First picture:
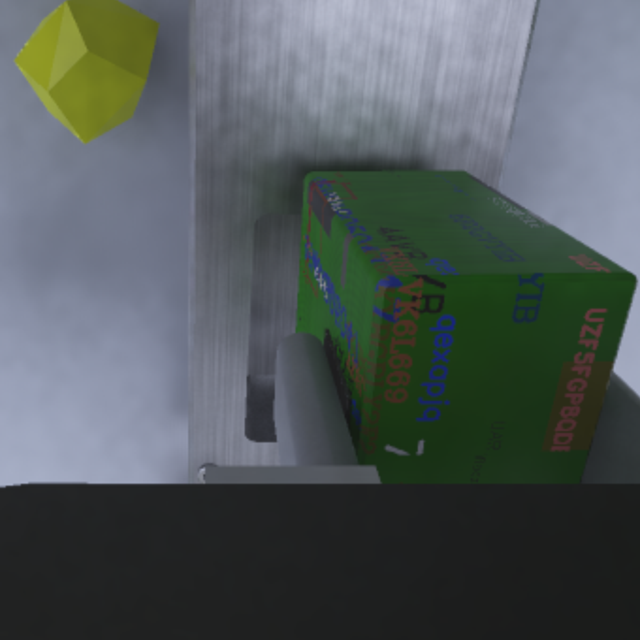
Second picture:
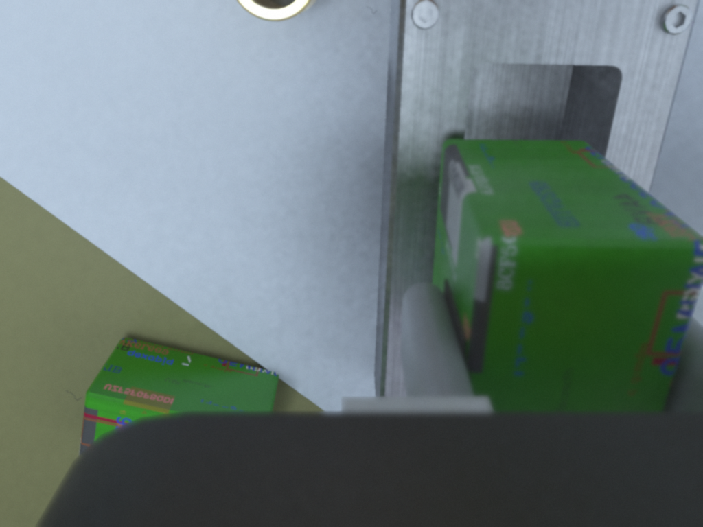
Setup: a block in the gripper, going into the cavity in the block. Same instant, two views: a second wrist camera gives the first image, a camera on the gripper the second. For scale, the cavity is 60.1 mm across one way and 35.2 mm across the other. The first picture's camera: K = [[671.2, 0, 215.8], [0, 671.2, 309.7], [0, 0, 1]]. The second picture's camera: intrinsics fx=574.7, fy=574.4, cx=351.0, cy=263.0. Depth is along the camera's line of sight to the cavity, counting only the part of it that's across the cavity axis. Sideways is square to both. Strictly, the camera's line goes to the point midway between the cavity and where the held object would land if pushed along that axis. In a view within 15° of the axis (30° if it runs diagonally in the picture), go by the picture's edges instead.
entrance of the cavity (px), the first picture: [323, 338]
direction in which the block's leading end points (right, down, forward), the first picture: [-0.04, -0.42, 0.91]

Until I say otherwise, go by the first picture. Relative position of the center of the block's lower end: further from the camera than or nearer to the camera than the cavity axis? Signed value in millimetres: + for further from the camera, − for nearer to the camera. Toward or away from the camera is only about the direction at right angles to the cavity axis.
-9.2

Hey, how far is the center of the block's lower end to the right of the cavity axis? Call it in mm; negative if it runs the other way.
+12.7

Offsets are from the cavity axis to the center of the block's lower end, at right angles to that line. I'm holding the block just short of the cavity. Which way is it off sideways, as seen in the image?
Right.
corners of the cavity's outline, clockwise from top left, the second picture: [472, 62], [625, 65], [575, 294], [448, 292]
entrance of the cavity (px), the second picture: [528, 189]
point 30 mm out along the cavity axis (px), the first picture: [346, 411]

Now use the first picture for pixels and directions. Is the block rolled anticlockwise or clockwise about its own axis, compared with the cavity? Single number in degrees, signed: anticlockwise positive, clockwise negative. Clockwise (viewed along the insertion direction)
+1
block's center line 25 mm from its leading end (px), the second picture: [522, 305]
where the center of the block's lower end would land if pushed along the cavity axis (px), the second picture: [491, 238]

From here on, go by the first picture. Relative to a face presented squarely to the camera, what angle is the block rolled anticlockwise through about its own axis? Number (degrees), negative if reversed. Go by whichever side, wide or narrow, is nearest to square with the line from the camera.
-33
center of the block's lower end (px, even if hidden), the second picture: [499, 253]
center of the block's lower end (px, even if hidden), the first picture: [372, 303]
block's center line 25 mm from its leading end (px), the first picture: [407, 361]
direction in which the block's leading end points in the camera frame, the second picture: [0.04, -0.45, 0.89]
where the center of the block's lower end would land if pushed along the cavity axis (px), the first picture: [363, 285]
